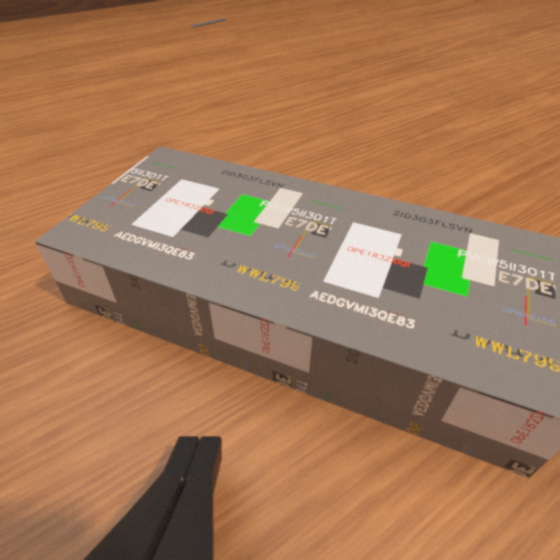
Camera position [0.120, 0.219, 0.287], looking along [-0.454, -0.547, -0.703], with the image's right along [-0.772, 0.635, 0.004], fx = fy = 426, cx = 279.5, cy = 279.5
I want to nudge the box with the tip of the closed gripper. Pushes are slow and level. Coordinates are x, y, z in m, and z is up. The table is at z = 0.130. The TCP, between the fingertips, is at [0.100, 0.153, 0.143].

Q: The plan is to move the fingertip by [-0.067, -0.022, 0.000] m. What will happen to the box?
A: It slides, and turns counterclockwise by about 10° (seen from above).

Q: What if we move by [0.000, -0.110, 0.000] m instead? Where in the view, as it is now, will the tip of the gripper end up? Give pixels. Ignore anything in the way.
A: [79, 274]

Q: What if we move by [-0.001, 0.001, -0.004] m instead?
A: [205, 454]
